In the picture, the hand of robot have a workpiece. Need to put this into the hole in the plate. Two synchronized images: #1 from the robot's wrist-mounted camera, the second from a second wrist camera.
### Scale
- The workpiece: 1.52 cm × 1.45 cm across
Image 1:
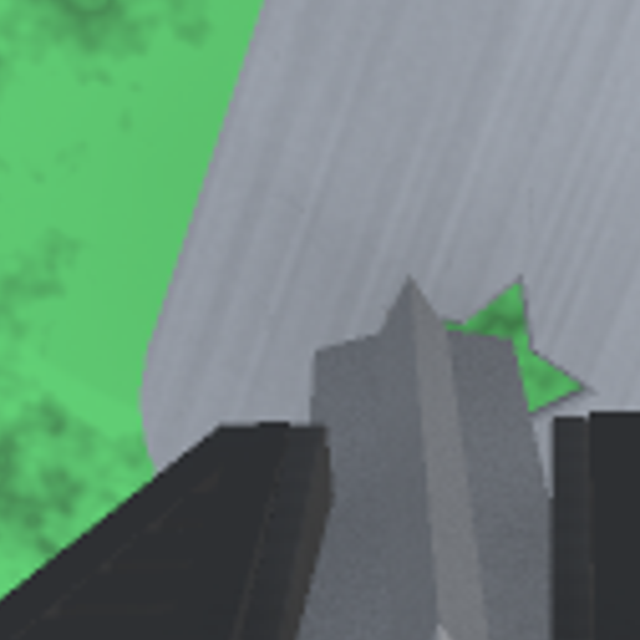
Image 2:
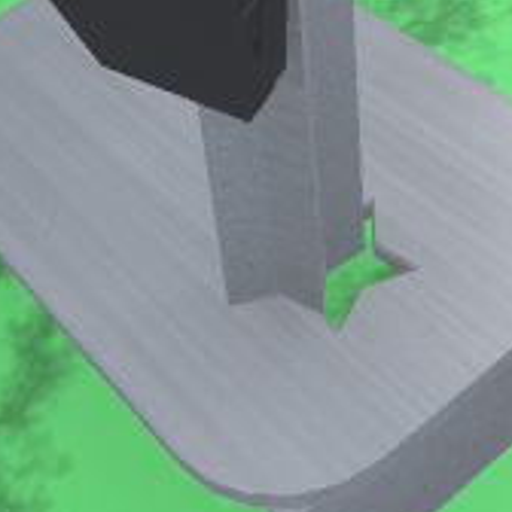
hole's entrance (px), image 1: (478, 384)
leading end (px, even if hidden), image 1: (415, 372)
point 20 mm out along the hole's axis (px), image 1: (466, 460)
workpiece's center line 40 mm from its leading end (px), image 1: (432, 579)
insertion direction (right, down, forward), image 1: [0.00, -0.37, 0.93]
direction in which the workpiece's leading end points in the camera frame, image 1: [-0.09, -0.41, 0.91]
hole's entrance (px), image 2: (329, 258)
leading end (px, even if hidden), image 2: (287, 266)
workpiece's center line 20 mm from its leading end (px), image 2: (271, 115)
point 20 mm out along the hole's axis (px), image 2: (299, 122)
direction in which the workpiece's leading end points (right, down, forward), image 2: [0.10, 0.77, 0.63]
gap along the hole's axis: 0.003 m
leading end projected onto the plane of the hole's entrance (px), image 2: (292, 286)
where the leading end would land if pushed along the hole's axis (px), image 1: (418, 361)
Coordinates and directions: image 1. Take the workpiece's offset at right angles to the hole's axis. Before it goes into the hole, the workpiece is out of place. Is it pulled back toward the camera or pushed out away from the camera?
Pulled back
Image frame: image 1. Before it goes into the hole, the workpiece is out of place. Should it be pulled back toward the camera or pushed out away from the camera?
Pushed out
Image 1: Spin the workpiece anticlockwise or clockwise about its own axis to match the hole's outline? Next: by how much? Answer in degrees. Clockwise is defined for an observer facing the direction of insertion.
clockwise, 24°
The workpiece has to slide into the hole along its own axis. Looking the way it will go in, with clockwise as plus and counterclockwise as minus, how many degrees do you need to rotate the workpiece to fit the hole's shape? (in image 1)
+24°
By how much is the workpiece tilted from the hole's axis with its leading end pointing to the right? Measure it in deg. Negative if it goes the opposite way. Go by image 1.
-6
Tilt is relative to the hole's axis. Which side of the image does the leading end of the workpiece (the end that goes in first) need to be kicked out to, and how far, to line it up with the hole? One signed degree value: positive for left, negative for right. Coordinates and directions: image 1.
-6°
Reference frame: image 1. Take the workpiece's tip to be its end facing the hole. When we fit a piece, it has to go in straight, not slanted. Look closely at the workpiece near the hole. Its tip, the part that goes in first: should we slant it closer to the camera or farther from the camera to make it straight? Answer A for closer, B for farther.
B
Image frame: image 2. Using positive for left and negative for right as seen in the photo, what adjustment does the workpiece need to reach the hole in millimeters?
-4 mm
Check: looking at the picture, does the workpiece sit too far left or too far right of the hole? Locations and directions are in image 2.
Too far left
